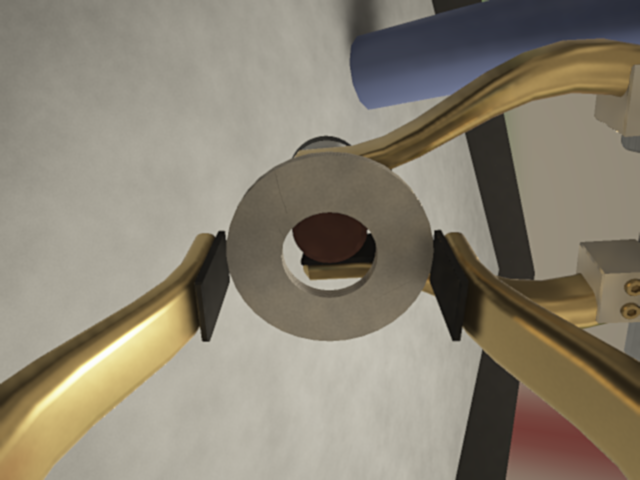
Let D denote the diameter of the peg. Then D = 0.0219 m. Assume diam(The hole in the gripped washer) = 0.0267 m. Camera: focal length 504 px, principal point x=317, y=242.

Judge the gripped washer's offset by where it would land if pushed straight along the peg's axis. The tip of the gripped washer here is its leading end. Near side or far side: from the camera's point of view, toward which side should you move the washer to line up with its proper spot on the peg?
Near side
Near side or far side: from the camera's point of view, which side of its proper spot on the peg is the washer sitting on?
Far side
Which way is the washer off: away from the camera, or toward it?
away
